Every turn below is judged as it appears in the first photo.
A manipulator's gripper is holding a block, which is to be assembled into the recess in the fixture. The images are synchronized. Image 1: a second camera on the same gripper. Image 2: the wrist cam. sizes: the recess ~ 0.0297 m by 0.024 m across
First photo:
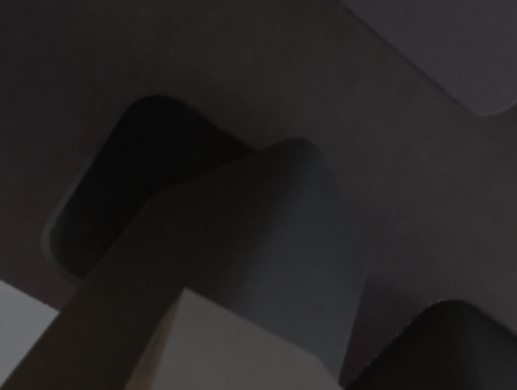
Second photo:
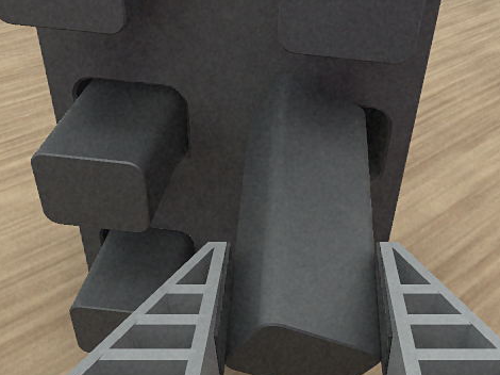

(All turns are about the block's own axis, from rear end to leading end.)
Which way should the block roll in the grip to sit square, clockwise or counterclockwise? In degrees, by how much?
Counterclockwise, 29.9°
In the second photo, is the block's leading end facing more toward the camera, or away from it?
Away
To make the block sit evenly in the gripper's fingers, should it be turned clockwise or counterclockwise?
Counterclockwise
